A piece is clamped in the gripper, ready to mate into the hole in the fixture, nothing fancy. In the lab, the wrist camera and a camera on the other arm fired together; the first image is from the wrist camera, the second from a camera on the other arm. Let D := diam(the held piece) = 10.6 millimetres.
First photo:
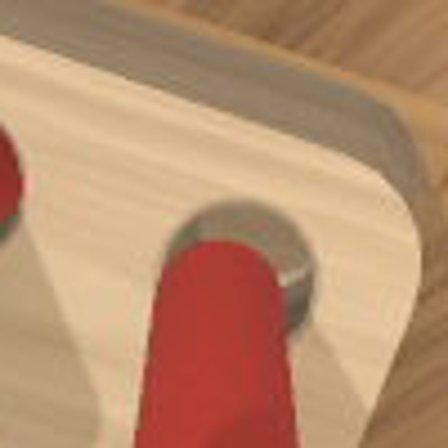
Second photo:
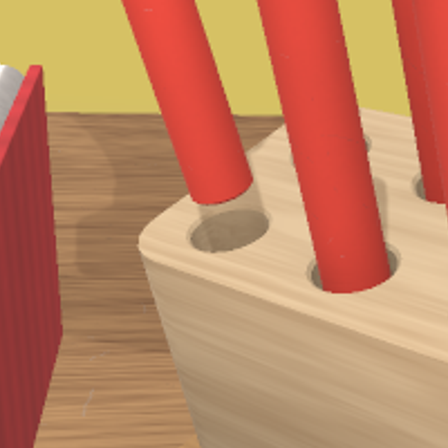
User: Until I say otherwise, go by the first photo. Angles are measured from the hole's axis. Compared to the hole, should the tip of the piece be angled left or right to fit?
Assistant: Right.
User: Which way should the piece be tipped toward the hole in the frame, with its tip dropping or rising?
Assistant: dropping
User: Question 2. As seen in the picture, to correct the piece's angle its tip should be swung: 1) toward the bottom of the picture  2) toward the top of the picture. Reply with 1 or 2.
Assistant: 1
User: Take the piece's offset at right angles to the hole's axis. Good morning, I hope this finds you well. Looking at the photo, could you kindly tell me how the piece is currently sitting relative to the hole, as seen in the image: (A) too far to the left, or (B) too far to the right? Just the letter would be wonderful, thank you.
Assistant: A
